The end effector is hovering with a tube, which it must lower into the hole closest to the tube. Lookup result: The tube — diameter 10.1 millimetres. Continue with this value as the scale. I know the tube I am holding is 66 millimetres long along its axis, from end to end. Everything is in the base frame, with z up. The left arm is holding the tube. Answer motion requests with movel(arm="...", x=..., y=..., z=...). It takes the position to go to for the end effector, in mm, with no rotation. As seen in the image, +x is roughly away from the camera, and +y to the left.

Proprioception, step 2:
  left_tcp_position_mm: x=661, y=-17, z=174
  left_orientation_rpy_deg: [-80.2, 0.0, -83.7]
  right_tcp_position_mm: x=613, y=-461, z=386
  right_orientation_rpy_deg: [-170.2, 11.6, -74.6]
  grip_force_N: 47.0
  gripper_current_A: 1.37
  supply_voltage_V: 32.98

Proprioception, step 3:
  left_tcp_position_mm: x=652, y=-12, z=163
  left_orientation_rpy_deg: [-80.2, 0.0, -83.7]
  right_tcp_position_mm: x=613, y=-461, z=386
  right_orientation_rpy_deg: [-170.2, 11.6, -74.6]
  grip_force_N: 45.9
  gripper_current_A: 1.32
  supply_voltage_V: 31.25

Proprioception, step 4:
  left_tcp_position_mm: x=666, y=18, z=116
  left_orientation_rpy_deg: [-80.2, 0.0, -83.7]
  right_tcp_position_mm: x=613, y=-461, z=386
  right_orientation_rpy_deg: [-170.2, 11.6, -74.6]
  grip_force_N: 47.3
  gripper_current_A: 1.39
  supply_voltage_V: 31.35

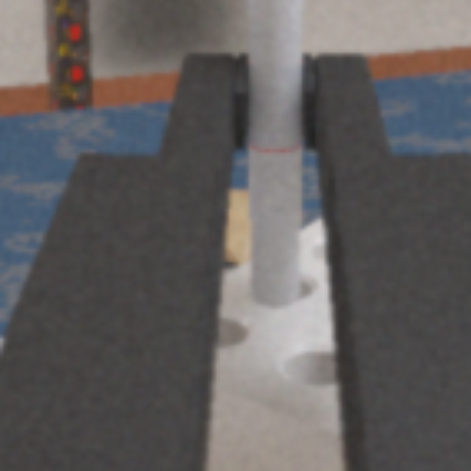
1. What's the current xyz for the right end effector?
x=613, y=-461, z=386
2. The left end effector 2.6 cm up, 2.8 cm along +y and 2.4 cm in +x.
movel(arm="left", x=690, y=46, z=142)
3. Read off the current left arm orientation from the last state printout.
[-80.2, 0.0, -83.7]
